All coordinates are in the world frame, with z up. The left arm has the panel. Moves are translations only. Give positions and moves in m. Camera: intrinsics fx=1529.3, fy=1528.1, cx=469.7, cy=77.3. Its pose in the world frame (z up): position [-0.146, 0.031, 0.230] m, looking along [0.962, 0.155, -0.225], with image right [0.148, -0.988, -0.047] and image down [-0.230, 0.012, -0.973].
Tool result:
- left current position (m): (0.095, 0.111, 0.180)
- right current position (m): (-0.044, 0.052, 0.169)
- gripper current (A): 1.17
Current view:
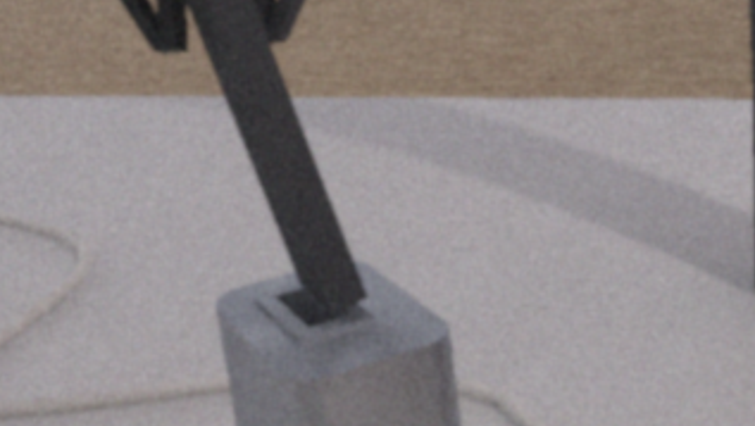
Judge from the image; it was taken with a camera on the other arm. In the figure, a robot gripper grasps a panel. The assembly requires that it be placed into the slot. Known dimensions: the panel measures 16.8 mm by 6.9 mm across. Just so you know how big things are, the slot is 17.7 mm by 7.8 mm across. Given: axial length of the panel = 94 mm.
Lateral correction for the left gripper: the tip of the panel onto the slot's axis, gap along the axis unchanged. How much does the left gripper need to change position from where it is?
(-0.003, 0.003, 0.000)
